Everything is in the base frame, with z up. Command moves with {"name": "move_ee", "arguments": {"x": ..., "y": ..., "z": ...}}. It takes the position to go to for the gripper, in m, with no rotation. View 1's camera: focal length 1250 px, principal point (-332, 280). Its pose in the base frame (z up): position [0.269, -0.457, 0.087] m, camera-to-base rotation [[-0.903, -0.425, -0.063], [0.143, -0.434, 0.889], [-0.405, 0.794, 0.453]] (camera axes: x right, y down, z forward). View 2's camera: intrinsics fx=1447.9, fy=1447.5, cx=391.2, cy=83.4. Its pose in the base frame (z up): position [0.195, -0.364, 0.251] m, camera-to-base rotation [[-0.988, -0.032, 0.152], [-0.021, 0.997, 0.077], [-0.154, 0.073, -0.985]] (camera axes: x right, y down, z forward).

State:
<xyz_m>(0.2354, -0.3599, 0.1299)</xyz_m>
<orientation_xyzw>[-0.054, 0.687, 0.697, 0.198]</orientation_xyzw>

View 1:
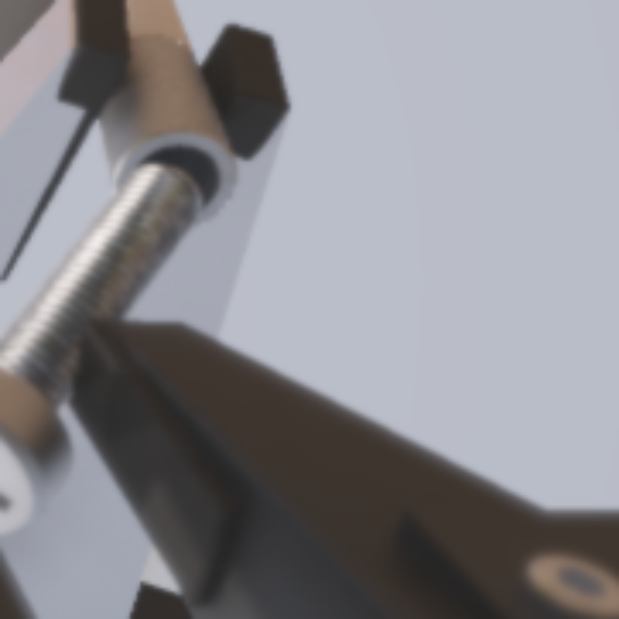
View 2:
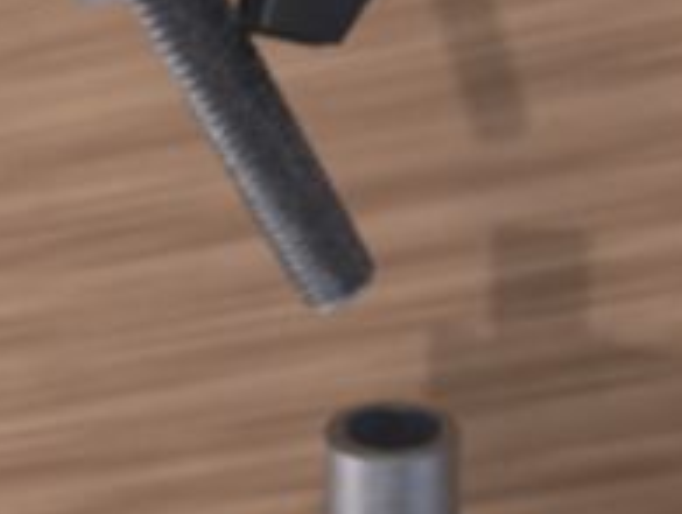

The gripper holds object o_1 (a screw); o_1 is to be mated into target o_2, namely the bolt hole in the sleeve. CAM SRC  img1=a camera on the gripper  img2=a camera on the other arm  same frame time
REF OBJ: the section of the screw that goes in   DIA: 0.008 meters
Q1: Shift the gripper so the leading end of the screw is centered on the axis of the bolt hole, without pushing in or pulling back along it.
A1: {"name": "move_ee", "arguments": {"x": 0.2299, "y": -0.3595, "z": 0.1330}}

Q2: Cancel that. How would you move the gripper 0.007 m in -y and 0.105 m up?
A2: {"name": "move_ee", "arguments": {"x": 0.2354, "y": -0.3669, "z": 0.2349}}

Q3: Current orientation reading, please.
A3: [-0.054, 0.687, 0.697, 0.198]
